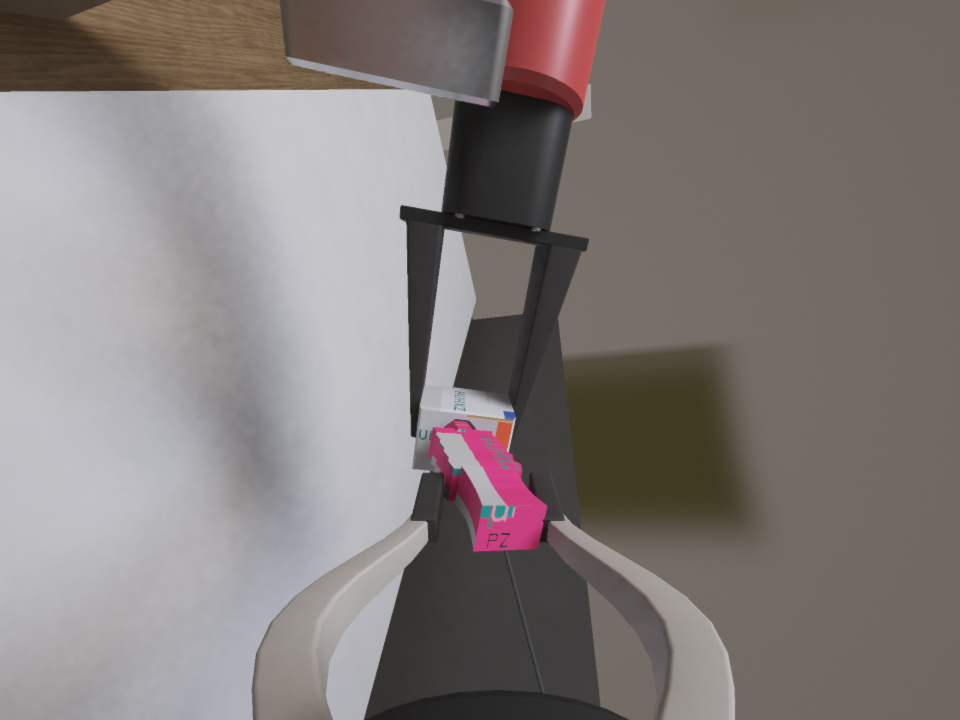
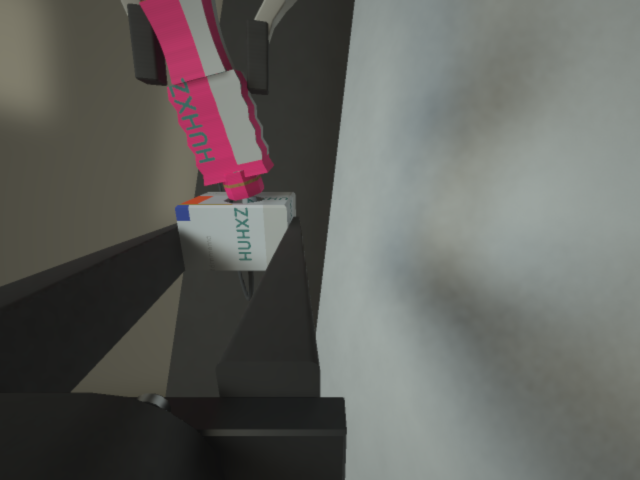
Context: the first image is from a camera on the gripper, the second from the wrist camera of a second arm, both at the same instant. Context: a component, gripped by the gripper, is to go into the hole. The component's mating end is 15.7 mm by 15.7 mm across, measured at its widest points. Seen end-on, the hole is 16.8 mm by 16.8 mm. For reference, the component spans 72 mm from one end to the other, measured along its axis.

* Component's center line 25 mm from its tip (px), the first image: (469, 458)
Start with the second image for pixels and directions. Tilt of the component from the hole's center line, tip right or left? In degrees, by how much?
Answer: 14° right
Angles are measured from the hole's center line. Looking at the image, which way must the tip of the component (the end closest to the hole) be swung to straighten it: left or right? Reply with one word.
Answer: left
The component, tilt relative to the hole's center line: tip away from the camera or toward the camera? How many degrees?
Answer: 4° away
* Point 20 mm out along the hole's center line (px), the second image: (240, 155)
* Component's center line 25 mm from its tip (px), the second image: (227, 138)
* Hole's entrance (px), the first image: (459, 435)
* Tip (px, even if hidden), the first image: (456, 435)
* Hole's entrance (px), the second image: (244, 199)
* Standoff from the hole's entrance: 3.0 mm
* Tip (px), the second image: (247, 193)
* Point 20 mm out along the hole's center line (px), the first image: (460, 457)
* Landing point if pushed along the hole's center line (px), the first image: (456, 432)
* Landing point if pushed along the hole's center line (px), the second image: (247, 200)
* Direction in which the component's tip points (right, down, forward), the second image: [0.21, 0.88, 0.43]
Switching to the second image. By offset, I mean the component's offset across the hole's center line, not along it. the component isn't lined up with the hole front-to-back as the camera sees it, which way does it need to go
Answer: back, away from the camera
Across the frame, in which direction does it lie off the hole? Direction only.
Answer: right
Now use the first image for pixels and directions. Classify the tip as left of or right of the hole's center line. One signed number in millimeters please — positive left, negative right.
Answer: 1.6
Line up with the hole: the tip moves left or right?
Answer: Right
